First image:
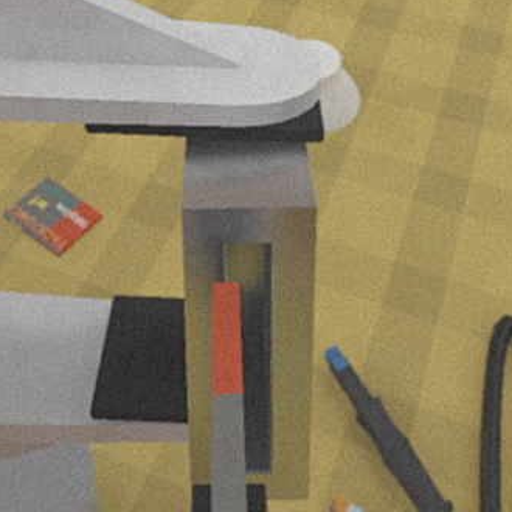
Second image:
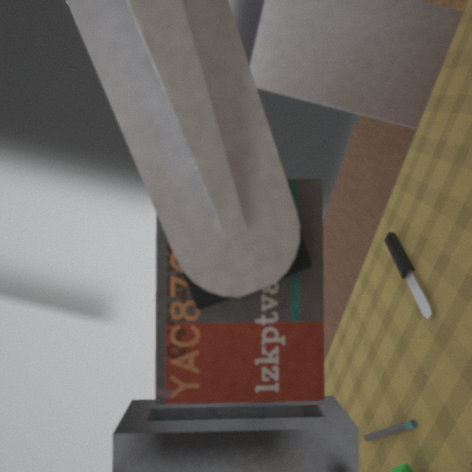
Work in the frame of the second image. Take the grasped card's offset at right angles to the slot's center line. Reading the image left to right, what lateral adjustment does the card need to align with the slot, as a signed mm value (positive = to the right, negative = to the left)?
-0.7 mm
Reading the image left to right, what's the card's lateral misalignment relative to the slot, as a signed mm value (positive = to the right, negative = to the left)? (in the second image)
+0.7 mm
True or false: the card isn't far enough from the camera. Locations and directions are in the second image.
True
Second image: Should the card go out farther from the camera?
Yes
